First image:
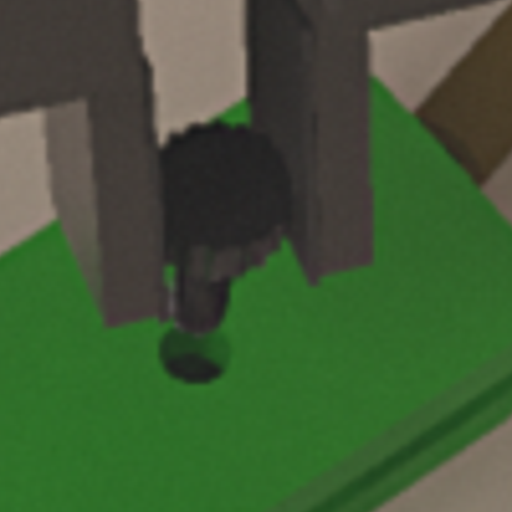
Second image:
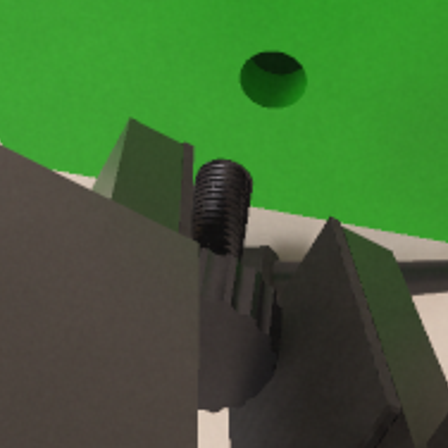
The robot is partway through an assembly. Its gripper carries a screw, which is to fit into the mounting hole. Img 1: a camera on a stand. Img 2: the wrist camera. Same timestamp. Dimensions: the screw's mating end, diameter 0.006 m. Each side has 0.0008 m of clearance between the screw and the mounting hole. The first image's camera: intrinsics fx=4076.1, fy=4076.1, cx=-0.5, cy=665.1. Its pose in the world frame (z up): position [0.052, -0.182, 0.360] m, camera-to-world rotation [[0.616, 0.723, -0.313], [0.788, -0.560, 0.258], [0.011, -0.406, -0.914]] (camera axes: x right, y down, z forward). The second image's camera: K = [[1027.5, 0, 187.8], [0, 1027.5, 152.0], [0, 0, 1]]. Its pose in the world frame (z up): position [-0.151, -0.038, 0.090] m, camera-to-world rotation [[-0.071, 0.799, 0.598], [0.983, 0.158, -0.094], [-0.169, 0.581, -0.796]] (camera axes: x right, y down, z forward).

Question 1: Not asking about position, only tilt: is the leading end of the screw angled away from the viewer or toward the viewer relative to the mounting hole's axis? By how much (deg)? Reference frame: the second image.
Toward, 0.5 degrees
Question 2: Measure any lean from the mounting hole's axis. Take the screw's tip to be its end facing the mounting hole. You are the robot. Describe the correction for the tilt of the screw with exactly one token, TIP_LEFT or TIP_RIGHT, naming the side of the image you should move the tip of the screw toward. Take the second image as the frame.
TIP_RIGHT
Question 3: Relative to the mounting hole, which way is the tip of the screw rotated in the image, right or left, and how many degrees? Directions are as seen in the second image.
Left, 1.6 degrees
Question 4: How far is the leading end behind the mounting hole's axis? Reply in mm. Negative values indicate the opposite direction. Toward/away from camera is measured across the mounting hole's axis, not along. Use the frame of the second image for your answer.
3
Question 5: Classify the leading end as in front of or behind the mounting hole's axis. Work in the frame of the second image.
Behind
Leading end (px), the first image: (197, 310)
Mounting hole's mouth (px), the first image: (195, 352)
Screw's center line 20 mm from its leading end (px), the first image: (215, 205)
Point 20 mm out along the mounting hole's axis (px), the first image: (206, 254)
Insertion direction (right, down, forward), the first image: [-0.01, 0.41, 0.91]
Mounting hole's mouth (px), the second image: (273, 80)
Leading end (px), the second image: (224, 180)
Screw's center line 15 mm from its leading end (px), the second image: (204, 283)
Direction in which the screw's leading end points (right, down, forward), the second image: [0.14, -0.59, 0.79]
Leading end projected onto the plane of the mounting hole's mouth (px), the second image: (244, 95)
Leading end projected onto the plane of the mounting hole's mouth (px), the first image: (188, 386)
